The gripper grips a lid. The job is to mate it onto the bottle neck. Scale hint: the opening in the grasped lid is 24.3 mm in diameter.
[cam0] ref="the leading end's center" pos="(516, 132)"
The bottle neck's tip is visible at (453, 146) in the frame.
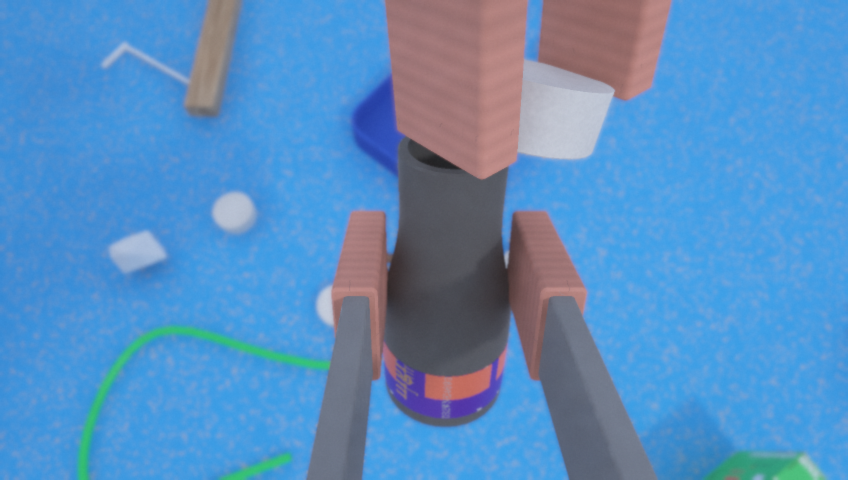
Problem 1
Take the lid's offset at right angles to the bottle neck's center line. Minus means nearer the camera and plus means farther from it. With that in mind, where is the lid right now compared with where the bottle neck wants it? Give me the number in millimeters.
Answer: -4.8 mm
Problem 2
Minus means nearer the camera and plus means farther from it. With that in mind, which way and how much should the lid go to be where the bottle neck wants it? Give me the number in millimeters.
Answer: +4.8 mm
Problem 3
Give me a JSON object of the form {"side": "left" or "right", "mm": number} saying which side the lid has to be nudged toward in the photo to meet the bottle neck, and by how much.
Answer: {"side": "left", "mm": 11.5}
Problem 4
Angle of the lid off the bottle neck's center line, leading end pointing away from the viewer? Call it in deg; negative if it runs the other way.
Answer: -11.4
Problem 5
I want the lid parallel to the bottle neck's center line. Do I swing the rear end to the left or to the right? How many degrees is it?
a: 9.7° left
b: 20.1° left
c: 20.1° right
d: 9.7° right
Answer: a
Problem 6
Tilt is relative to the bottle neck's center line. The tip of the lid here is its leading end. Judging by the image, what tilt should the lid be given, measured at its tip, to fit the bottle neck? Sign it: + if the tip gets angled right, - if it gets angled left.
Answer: 9.7°
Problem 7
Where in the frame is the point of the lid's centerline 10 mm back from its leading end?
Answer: (532, 76)
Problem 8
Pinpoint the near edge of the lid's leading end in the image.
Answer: (522, 154)
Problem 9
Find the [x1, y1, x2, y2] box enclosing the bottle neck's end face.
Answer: [399, 123, 508, 173]
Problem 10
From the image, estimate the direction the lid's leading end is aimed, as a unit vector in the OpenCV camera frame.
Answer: [-0.19, 0.88, 0.44]
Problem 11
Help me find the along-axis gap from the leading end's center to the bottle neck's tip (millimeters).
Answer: 6.2 mm
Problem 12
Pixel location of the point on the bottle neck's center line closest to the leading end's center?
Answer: (455, 117)
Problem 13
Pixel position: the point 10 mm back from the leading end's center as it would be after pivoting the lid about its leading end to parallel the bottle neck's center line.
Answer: (522, 78)
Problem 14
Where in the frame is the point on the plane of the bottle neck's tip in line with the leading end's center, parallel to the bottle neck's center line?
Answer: (512, 162)
